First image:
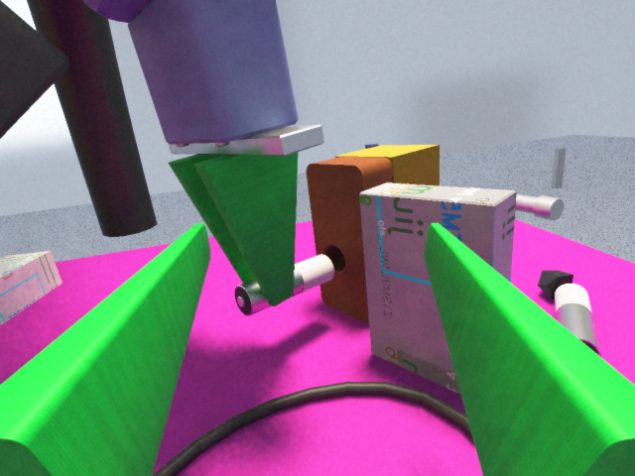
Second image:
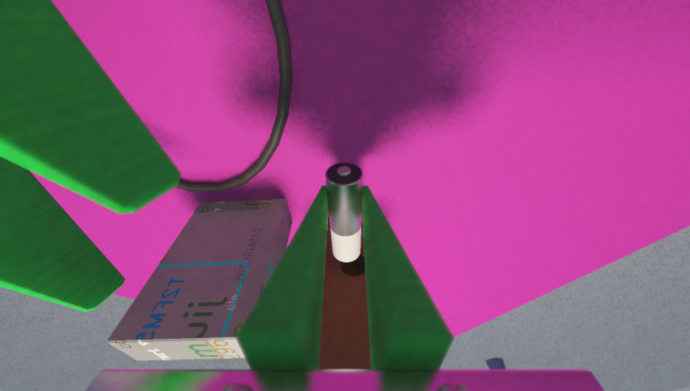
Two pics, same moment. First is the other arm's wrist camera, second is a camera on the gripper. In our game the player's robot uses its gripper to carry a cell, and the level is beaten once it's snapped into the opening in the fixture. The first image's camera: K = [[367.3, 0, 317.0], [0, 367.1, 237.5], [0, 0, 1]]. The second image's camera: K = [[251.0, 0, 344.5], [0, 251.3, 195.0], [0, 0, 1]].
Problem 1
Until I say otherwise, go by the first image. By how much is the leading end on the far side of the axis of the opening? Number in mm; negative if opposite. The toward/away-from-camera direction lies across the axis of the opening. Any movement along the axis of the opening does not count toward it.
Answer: -3
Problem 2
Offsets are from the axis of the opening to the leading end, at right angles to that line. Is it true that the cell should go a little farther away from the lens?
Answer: Yes
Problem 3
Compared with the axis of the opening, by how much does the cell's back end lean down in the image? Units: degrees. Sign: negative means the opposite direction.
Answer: -2.4
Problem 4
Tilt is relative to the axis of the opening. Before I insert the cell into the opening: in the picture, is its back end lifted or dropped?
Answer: Lifted
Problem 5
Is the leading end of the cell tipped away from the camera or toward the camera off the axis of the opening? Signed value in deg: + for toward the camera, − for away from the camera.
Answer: -2.9
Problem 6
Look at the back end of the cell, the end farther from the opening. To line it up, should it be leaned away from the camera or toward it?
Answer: Away
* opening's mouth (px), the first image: (334, 259)
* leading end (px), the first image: (325, 267)
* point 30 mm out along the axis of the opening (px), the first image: (291, 279)
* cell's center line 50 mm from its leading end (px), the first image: (242, 301)
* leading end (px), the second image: (346, 250)
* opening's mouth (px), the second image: (353, 262)
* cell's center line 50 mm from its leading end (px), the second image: (344, 172)
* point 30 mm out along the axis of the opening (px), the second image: (354, 223)
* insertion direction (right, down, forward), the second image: [0.00, 0.77, 0.63]
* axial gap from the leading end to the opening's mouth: 10 mm
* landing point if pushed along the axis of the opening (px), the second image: (346, 262)
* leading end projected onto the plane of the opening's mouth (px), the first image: (339, 260)
